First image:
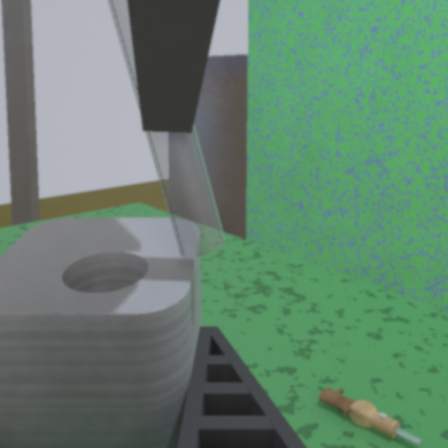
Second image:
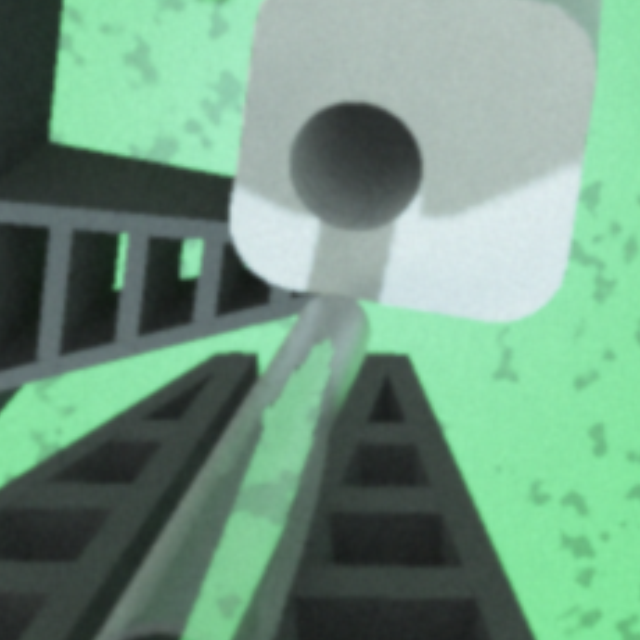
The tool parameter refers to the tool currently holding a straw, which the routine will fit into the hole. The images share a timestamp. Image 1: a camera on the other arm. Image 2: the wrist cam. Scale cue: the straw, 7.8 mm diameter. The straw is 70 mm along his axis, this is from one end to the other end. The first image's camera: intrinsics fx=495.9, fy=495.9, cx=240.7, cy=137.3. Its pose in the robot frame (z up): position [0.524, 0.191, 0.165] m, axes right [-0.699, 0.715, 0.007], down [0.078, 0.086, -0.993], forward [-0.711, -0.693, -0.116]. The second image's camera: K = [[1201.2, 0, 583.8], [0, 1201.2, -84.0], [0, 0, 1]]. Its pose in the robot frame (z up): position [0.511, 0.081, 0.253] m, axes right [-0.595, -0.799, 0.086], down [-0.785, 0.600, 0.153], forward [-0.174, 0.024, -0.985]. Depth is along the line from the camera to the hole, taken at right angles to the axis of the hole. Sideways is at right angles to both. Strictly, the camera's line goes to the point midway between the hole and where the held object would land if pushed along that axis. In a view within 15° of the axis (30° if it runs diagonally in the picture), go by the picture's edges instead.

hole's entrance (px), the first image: (106, 270)
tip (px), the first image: (203, 247)
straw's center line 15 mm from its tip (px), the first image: (179, 161)
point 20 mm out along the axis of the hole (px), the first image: (98, 155)
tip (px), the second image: (332, 332)
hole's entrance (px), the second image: (355, 166)
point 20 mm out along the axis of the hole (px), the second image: (305, 244)
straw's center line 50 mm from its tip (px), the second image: (240, 530)
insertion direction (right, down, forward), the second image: [0.03, -0.13, 0.99]
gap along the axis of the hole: 3.9 mm
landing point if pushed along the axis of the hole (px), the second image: (341, 315)
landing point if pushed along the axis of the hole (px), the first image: (203, 269)
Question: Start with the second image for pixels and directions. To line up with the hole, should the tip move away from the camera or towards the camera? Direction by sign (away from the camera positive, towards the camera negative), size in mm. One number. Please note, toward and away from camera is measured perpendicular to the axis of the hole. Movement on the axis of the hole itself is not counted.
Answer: -15.0
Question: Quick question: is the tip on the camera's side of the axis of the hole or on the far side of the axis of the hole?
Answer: far side
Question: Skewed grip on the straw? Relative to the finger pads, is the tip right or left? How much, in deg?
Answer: left, 7 degrees
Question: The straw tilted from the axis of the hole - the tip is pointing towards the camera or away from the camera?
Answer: away
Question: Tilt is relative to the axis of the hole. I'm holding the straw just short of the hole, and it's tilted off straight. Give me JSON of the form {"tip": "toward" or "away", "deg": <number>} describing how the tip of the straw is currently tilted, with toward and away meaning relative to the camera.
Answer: {"tip": "away", "deg": 15}
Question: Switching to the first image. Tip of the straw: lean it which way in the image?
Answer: Left
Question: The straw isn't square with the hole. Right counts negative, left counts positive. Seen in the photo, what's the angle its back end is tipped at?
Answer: 13°
